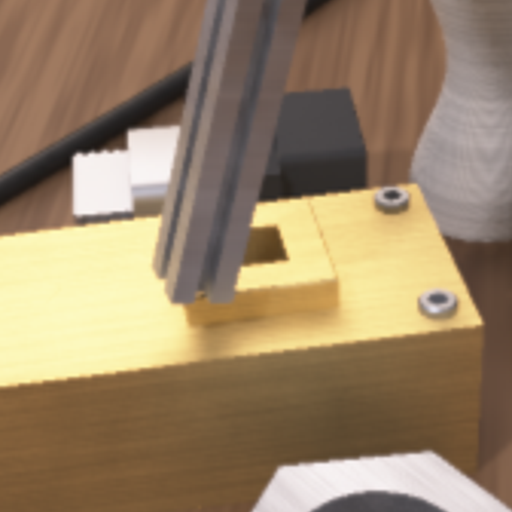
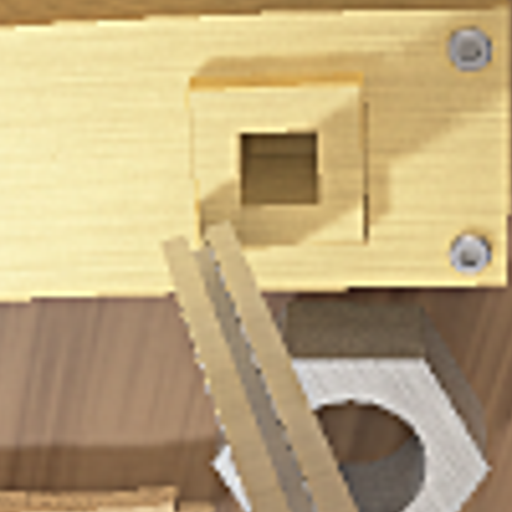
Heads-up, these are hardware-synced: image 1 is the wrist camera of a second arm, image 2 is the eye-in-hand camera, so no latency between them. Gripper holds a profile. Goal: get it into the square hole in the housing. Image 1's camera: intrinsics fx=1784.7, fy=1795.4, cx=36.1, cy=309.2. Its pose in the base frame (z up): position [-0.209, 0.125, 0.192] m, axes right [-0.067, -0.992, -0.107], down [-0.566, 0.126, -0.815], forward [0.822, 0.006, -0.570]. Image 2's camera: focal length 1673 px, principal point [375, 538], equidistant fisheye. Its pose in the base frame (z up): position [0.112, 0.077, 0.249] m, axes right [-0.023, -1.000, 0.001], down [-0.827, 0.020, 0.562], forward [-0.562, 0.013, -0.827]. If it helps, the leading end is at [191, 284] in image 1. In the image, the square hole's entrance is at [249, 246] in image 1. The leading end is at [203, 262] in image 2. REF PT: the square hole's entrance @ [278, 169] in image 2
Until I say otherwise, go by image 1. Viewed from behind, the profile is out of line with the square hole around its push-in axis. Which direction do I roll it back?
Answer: Clockwise

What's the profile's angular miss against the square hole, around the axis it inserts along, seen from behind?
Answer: 11 degrees counterclockwise

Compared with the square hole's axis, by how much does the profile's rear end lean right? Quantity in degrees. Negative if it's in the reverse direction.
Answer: +14

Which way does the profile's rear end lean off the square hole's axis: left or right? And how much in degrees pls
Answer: Right, 14°

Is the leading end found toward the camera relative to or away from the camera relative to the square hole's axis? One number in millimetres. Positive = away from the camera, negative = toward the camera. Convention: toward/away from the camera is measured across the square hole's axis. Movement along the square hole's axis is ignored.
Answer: -13.7

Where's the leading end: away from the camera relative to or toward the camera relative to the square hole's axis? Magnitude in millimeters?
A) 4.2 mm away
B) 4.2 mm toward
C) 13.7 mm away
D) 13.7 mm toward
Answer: D

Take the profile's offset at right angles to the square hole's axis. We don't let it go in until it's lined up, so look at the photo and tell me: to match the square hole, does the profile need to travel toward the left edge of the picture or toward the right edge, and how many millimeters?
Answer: Toward the right edge, 9.4 mm

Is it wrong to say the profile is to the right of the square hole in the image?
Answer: Yes

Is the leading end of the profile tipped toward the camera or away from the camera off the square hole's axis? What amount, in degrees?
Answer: Toward, 1°
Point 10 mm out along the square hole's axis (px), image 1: [247, 192]
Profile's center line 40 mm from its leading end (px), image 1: [245, 48]
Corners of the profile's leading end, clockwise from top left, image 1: [150, 267], [211, 265], [232, 302], [170, 304]
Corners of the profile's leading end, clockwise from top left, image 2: [159, 242], [229, 220], [246, 282], [178, 303]
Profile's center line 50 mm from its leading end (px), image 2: [273, 441]
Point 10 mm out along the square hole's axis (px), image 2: [274, 196]
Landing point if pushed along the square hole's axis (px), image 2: [205, 254]
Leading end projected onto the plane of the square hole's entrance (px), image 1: [192, 299]
